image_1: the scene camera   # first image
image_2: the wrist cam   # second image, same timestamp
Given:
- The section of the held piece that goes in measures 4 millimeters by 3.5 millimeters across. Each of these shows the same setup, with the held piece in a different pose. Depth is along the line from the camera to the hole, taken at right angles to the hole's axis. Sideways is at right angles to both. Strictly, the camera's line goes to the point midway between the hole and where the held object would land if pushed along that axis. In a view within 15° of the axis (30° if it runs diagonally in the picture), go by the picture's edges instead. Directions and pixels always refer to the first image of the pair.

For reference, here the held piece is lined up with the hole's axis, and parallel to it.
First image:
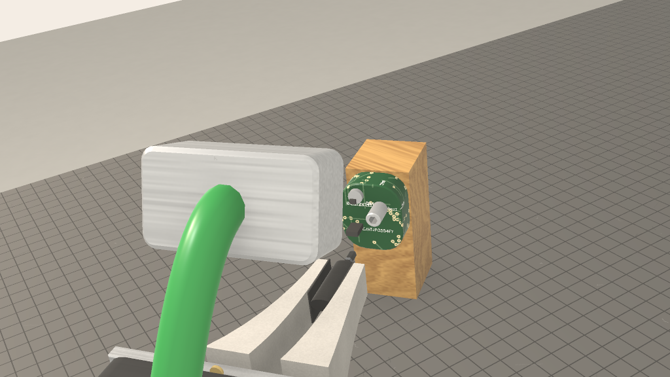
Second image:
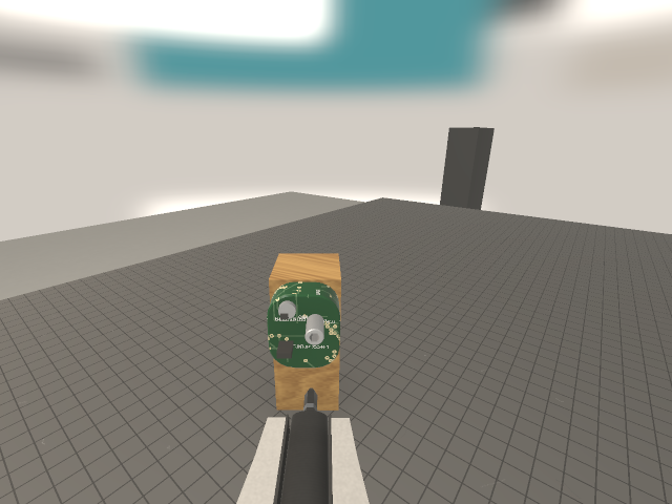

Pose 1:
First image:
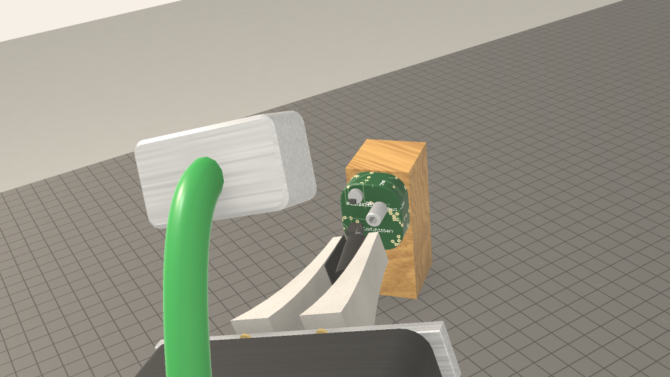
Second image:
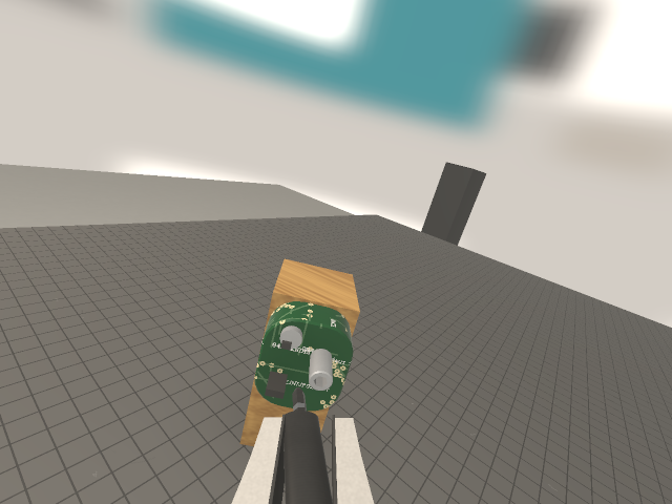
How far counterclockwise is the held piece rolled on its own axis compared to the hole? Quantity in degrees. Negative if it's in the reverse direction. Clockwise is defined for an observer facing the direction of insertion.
+1
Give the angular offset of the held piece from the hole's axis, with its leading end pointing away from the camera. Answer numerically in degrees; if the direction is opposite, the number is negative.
+5
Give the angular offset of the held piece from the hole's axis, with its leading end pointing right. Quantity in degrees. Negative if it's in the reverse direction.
-8
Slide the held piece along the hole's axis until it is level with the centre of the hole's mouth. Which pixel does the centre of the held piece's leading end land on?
(361, 227)
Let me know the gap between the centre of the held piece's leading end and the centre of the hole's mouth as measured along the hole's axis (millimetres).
0.3 mm

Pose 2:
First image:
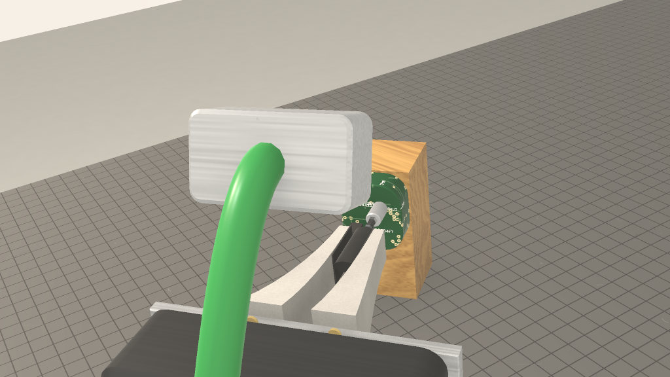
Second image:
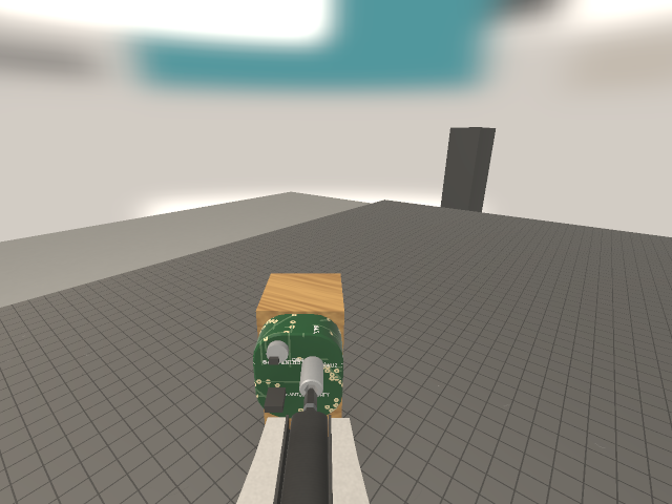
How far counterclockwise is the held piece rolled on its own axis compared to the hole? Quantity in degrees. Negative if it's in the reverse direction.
0
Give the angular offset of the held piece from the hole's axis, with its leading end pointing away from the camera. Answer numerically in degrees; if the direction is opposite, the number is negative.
0
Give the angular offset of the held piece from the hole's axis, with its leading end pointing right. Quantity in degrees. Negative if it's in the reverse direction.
0
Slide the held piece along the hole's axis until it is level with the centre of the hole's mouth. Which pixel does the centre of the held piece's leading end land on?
(373, 220)
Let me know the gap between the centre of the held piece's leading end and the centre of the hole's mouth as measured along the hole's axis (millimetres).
0.2 mm

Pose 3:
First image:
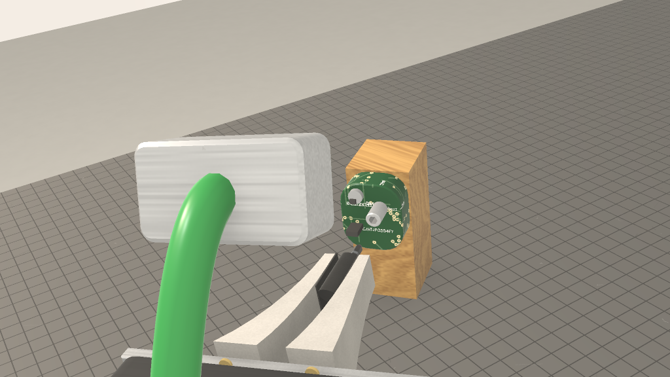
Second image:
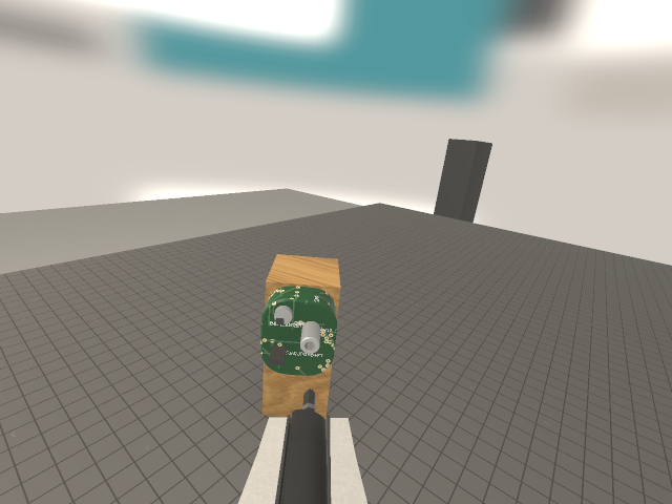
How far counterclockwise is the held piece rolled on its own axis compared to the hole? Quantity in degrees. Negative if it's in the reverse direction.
-18
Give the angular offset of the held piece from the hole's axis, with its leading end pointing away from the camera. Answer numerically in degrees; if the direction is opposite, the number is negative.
+1
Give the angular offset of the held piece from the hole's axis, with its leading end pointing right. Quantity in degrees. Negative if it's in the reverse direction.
0
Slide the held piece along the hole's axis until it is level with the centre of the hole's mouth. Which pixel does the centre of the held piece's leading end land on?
(375, 220)
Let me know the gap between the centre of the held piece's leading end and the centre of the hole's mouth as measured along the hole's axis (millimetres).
24.0 mm
